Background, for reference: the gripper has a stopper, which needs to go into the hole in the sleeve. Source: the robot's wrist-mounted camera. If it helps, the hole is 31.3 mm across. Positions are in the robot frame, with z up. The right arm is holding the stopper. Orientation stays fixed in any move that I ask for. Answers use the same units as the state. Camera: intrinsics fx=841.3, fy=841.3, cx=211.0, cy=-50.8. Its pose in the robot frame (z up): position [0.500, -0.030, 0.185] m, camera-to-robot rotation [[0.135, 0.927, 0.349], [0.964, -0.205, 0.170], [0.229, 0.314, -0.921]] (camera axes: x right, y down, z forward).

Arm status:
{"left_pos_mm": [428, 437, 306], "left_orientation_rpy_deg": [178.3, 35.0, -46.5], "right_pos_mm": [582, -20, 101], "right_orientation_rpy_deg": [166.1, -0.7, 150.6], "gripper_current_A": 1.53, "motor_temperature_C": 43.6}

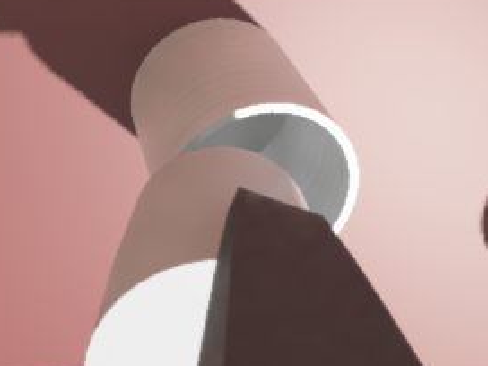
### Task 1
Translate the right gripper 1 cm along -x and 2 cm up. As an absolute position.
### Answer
[572, -20, 121]
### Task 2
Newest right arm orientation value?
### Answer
[166.1, -0.7, 150.6]
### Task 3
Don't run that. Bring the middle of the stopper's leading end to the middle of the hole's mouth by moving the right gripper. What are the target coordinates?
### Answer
[586, -11, 91]
